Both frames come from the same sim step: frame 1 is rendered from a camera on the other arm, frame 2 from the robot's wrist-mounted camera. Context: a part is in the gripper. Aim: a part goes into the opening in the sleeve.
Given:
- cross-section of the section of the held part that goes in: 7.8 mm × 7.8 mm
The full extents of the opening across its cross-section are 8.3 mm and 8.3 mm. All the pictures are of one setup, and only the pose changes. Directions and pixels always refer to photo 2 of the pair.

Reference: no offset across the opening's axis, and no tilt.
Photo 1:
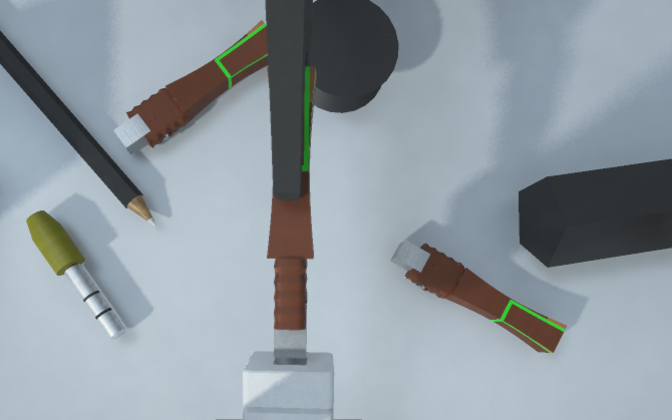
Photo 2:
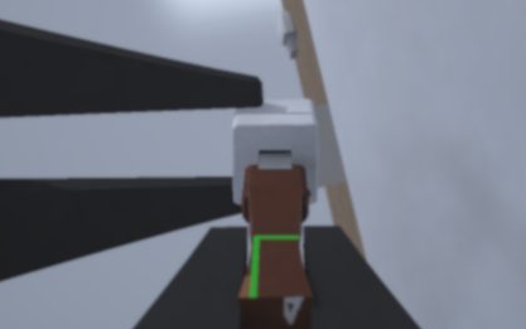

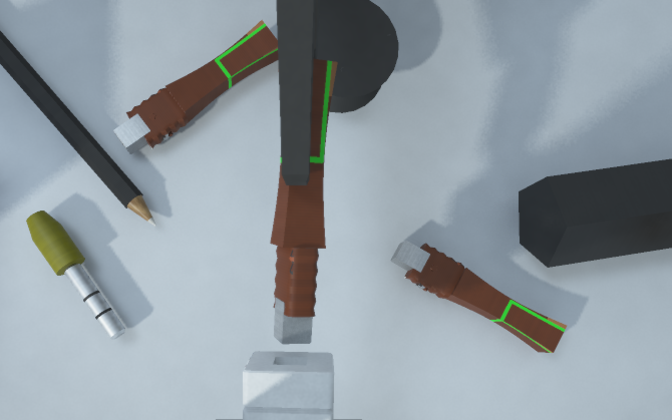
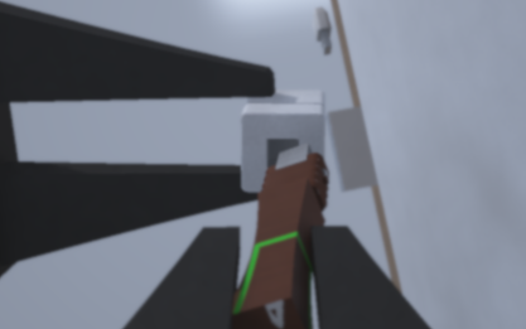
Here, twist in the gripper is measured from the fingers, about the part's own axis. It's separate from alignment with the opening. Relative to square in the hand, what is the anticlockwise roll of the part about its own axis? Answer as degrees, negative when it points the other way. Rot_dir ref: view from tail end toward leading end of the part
+21.1

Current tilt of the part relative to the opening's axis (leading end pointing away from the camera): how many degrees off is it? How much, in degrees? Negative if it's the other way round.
-2.9

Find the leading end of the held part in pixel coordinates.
[299, 160]

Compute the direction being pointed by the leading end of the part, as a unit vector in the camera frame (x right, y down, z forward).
[0.08, -0.26, 0.96]

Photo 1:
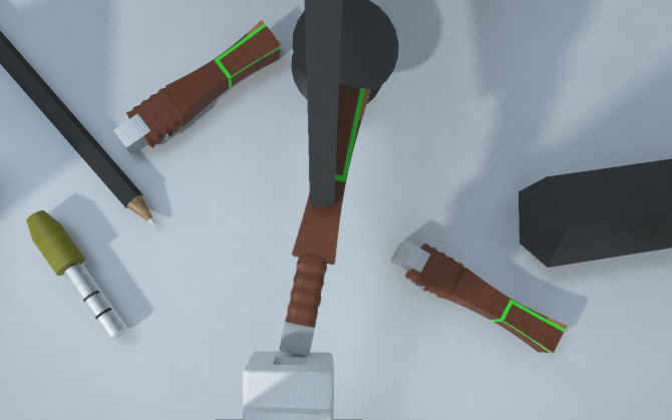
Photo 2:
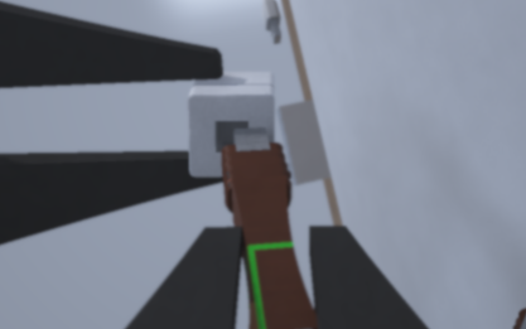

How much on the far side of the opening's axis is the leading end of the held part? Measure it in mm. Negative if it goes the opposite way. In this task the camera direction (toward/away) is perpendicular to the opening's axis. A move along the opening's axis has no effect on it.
+0.1

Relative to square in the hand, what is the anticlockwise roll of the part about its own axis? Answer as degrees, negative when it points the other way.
-0.6

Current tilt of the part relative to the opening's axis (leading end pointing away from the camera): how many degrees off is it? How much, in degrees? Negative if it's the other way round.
-9.8

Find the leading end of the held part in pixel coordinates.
[249, 141]

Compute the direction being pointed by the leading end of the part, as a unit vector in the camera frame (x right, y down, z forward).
[-0.14, -0.40, 0.91]

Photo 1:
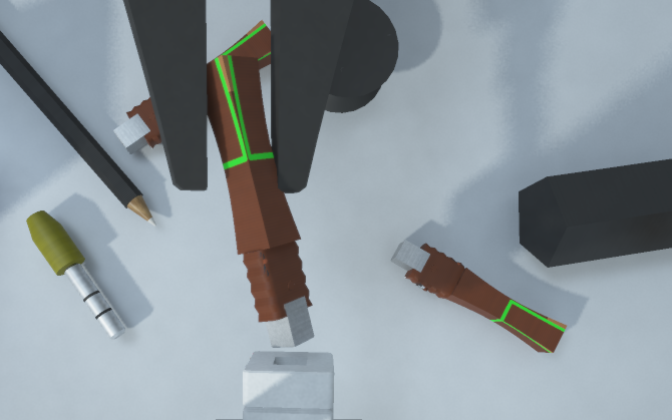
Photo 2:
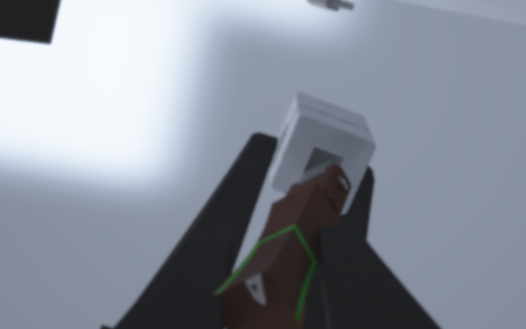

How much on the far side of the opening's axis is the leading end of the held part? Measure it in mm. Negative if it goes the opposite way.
+1.3

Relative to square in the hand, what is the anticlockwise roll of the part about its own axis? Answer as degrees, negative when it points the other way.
+30.1

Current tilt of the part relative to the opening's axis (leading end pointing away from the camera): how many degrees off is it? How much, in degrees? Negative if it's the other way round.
+6.4

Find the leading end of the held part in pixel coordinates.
[325, 178]

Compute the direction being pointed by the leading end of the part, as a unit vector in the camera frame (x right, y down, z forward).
[0.21, -0.14, 0.97]

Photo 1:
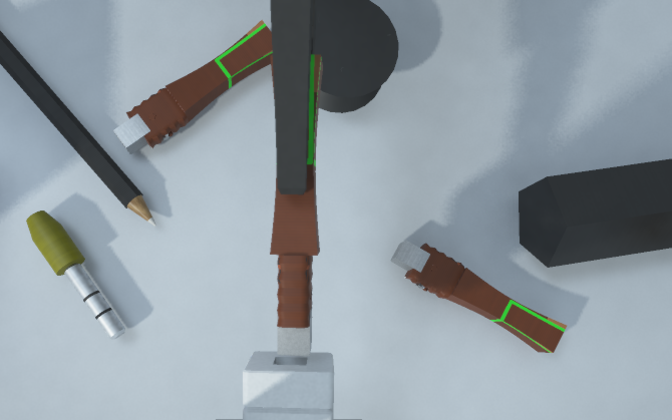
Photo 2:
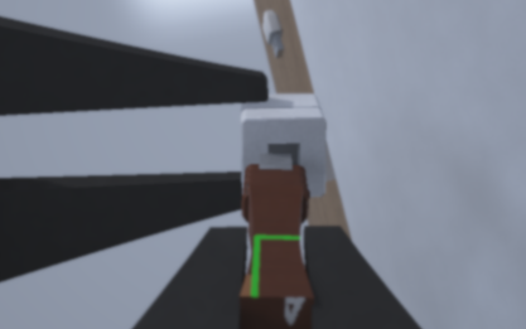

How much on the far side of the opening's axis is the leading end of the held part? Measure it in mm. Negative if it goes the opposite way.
+0.9

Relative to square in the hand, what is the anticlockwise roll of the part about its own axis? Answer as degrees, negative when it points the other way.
-2.2

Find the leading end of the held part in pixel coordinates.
[275, 167]

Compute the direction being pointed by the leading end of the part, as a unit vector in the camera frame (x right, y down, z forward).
[-0.02, -0.22, 0.98]

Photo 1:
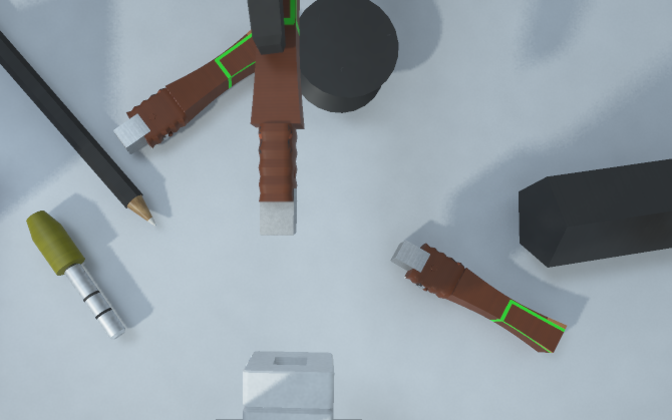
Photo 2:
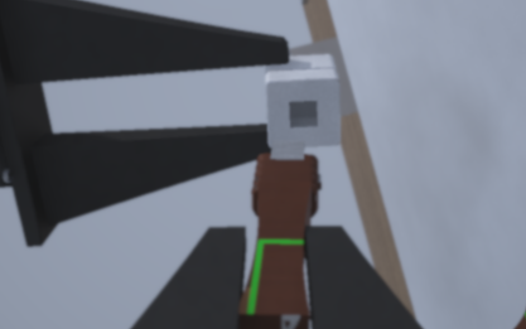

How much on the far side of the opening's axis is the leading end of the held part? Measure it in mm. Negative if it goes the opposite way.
-3.0

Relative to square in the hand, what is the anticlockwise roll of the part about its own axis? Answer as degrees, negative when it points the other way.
0.0

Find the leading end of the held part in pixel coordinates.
[288, 154]

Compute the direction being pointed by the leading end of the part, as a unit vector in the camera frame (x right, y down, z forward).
[0.03, -0.31, 0.95]
